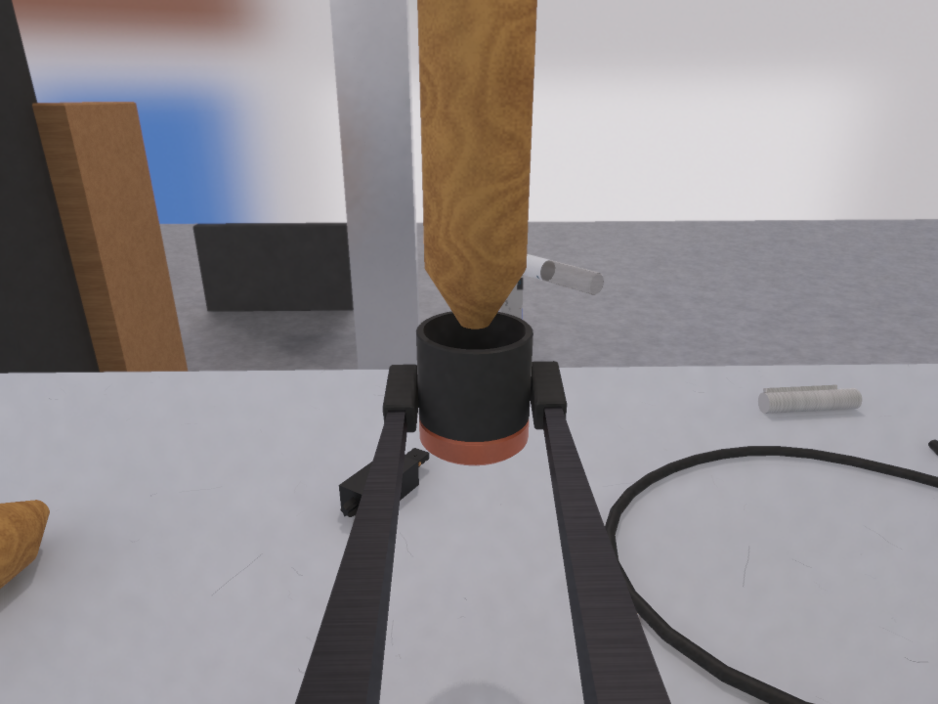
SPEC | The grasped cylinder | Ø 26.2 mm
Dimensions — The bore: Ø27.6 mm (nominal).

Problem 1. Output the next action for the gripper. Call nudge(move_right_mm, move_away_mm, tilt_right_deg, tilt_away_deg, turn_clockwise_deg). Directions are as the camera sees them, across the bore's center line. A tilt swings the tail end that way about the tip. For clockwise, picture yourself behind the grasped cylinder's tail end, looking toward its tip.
nudge(-0.1, -0.4, 0, 0, 0)

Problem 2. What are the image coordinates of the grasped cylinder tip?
(475, 323)

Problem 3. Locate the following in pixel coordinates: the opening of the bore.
(474, 329)

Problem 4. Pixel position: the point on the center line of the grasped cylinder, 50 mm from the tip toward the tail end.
(476, 125)

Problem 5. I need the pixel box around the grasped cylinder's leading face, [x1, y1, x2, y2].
[460, 318, 489, 328]

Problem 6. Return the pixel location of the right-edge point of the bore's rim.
(525, 329)

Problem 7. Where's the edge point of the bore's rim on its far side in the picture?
(474, 311)

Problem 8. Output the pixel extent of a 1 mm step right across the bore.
3.7

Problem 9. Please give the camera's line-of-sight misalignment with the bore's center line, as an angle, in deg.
68 deg

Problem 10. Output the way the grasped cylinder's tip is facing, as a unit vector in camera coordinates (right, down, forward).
[0.00, 0.91, 0.40]

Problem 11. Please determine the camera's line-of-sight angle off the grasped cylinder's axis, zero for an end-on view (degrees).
69 deg

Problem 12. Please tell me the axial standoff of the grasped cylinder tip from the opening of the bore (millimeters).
1.4 mm

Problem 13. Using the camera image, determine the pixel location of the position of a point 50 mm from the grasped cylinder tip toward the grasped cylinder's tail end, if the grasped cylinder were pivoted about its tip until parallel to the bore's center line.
(476, 125)

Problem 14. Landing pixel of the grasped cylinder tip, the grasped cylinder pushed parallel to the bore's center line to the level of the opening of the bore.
(474, 328)
